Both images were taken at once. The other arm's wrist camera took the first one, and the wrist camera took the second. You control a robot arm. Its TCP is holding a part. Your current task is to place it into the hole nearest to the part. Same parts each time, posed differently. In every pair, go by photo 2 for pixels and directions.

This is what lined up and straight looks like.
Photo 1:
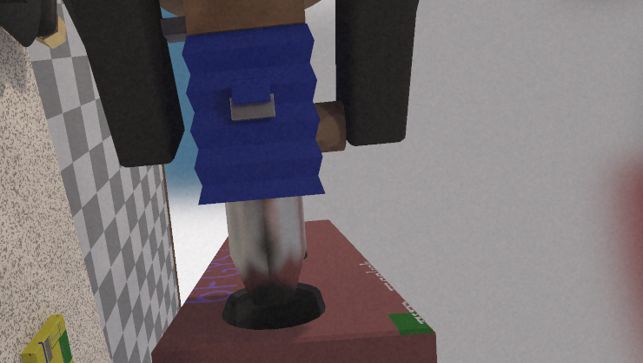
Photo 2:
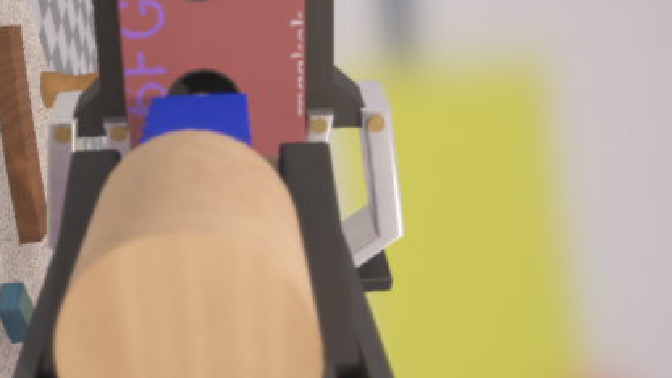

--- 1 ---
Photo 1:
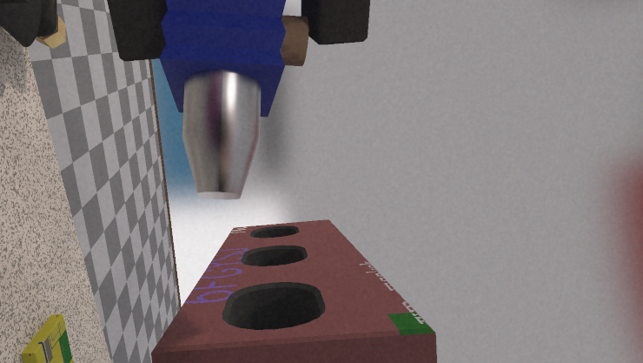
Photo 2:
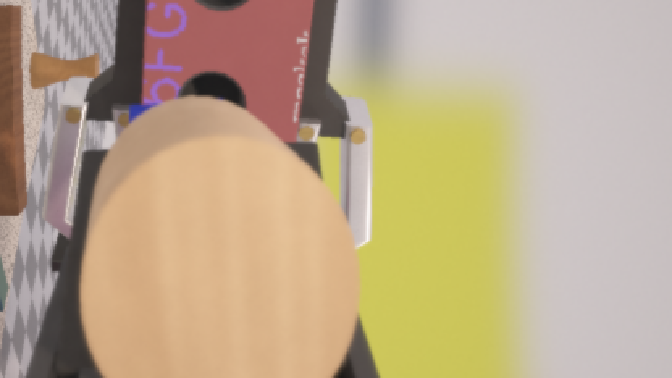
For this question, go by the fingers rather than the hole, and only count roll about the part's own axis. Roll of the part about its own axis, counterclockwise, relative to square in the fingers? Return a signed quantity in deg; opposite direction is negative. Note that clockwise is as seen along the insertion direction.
1

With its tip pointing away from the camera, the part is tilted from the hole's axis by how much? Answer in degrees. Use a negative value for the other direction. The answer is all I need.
11

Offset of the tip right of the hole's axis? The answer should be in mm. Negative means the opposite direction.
-7

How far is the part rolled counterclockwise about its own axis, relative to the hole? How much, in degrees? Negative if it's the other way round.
7

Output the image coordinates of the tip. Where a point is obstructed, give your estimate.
(174, 148)

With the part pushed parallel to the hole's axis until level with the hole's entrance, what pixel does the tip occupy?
(179, 118)

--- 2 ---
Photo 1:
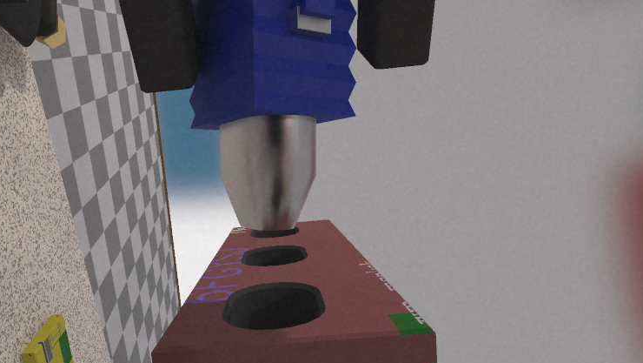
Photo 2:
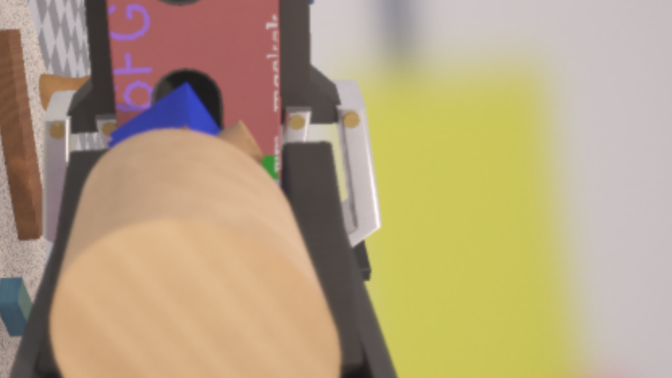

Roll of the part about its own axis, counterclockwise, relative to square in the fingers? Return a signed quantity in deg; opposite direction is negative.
31

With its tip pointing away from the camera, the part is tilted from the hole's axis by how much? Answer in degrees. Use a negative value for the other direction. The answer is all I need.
3

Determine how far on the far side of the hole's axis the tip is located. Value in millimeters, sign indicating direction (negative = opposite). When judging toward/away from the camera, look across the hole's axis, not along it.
-2

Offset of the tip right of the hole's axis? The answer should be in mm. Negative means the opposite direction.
0

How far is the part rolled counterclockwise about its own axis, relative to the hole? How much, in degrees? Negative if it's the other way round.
31

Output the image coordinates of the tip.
(183, 131)

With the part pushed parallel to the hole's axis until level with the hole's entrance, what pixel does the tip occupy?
(186, 111)

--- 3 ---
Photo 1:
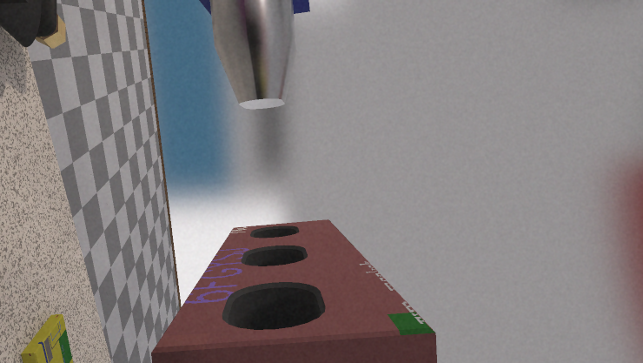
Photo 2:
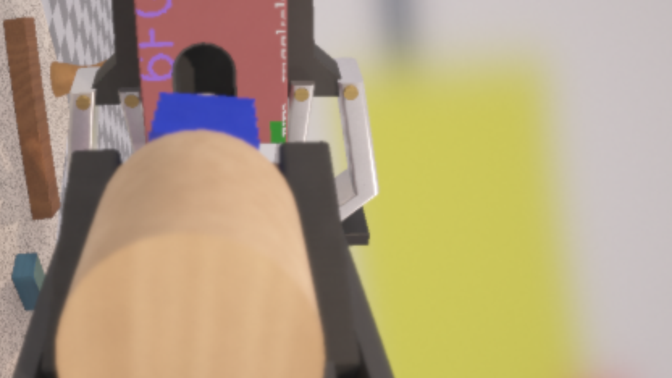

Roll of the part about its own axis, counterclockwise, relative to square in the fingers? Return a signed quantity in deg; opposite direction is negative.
-6

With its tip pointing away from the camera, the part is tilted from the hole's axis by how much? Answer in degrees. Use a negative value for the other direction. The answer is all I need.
0

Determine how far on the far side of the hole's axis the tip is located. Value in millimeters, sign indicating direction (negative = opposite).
-2

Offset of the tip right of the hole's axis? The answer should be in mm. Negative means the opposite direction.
1

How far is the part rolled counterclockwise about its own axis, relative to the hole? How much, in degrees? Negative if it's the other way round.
-6

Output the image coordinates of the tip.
(205, 125)

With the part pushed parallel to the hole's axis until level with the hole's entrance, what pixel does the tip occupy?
(208, 80)

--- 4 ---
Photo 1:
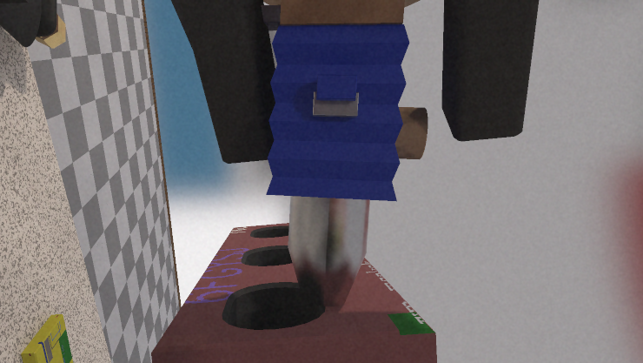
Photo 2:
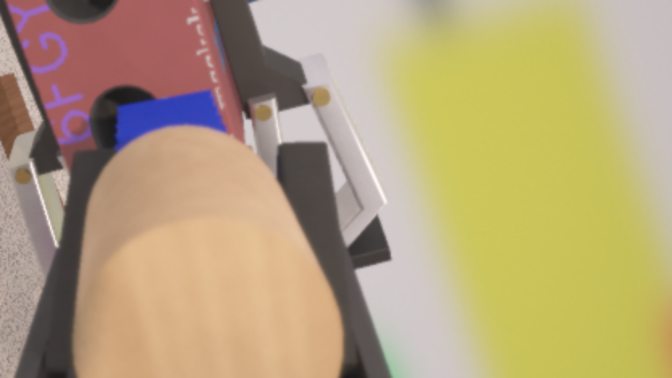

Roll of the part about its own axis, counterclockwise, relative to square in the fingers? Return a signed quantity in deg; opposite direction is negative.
6

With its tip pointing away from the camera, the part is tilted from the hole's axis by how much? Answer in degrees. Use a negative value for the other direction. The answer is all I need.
4

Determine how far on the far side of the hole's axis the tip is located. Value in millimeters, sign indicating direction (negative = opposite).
-4

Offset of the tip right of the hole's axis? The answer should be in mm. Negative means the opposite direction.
7

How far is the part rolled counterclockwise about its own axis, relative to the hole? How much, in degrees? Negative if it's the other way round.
-7

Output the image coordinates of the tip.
(171, 130)

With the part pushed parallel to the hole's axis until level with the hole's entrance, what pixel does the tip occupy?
(171, 129)

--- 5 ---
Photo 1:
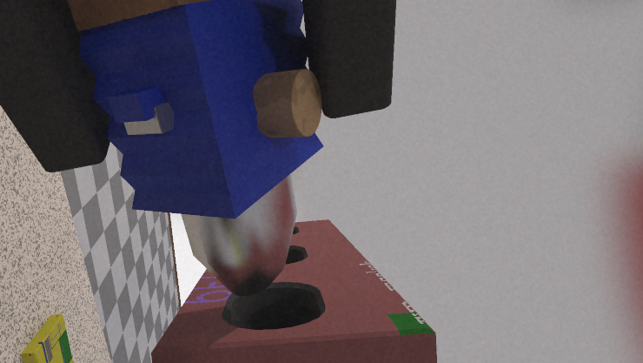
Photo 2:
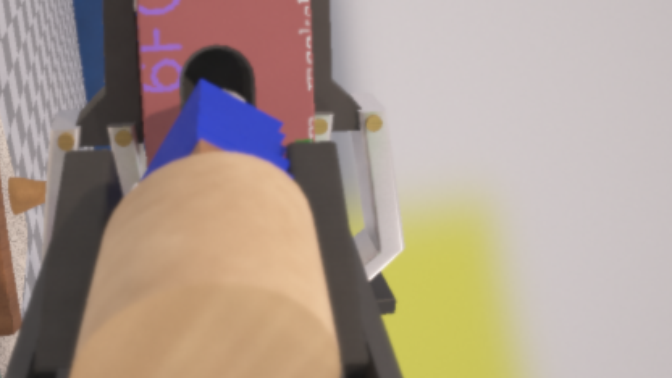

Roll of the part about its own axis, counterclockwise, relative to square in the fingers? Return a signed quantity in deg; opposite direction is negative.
-32

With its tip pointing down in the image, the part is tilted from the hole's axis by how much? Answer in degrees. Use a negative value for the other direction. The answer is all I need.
-18

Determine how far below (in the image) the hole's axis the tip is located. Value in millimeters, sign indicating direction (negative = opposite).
3

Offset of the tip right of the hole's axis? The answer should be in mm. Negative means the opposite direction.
-2

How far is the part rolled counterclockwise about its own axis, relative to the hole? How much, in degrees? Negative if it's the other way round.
-32

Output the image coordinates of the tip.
(210, 115)

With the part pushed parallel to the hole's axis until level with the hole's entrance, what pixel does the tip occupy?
(208, 112)
